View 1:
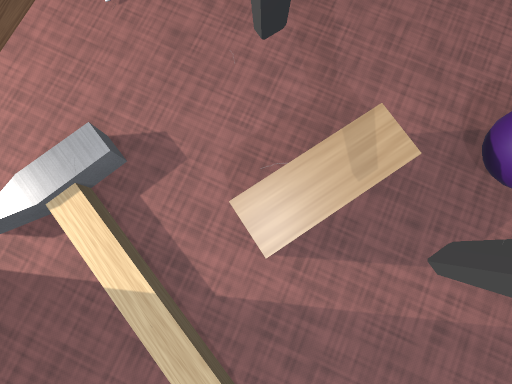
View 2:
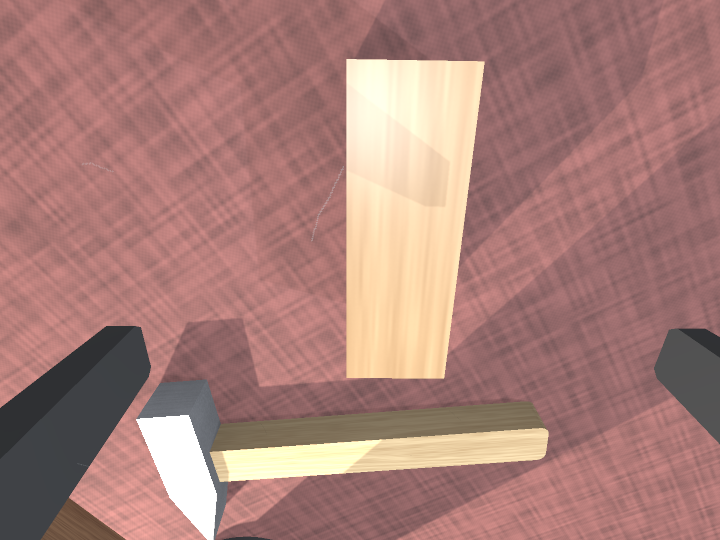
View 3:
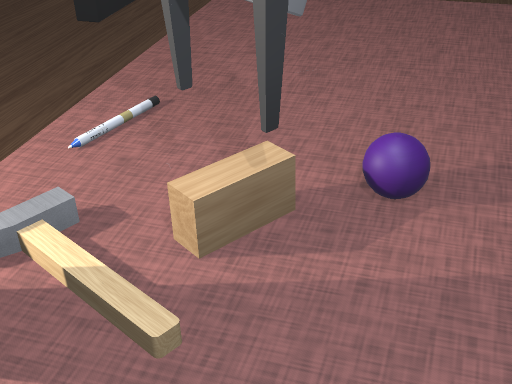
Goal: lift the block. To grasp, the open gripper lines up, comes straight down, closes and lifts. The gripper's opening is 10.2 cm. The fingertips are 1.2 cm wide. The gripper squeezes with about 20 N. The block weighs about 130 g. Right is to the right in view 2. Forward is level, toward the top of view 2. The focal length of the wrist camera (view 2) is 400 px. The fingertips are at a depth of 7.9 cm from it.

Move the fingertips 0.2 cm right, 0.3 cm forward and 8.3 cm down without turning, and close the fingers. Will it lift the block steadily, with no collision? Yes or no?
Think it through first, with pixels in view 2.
Open fingertips: [253, 211] and [519, 213]
Their height above the table: 2.5 cm
Way in: clear.
The fingers overlap it by 3.0 cm from their tips.
Width at the pads: 3.6 cm
Once gripped, the pads press on it head-on.
Weight: about 130 g
Center of mass: [395, 220], 0.2 cm horizontally from the middle of where it's gripped
The pads can hold that.
Answer: Yes
